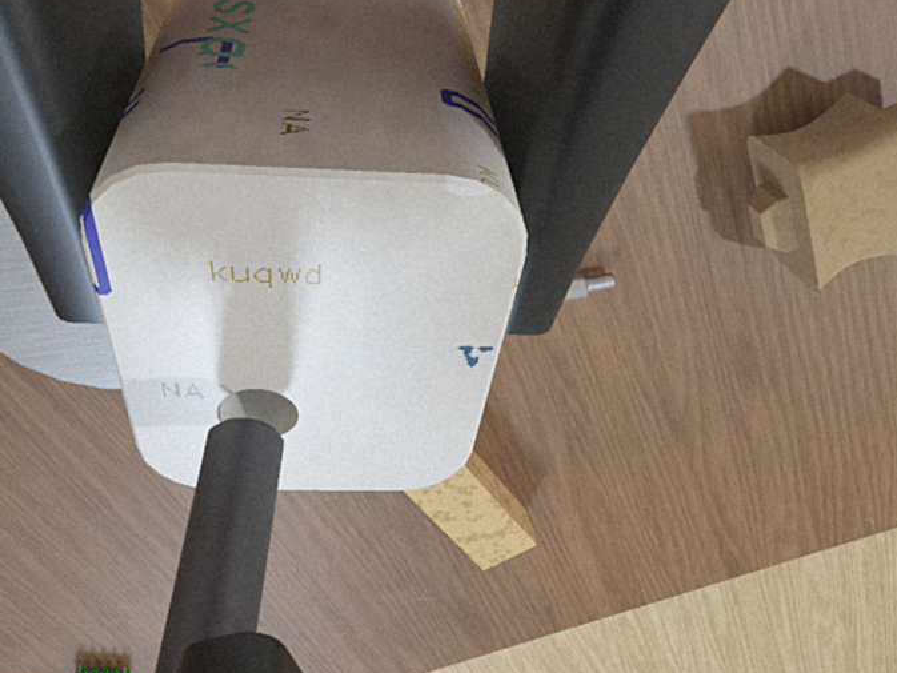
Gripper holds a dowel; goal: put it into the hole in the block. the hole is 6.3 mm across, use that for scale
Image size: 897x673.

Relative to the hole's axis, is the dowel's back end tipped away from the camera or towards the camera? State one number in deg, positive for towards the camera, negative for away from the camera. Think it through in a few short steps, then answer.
Tip at (247, 431)
10 mm back along its center line: (222, 570)
If it were straight, that would be at (232, 560)
The difference has a component of 12.8 px away from the camera
At about 7.39 px/mm, that's 12.8 / 7.39 = 1.7 mm
Its back end leans asin(1.7 / 10) = 10° that way, so its tip points towards the camera
Answer: -10
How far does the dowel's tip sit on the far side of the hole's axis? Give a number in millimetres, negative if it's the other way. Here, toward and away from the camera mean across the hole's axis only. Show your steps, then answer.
Tip at (247, 431), hole at (257, 415)
Gap along the axis ≈ 2.6 mm
Pushed straight in, it lands at (250, 403)
Its miss has a component of 10.5 px towards the camera
Scale that way ≈ 8.16 px/mm
Offset = 10.5 / 8.16 = 1.3 mm
Answer: -1.3
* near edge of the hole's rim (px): (260, 389)
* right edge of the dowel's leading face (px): (277, 435)
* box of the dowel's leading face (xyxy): [217, 417, 277, 445]
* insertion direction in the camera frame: [-0.04, -0.70, 0.71]
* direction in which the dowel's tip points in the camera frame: [0.06, -0.80, 0.59]
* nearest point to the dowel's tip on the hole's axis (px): (255, 442)
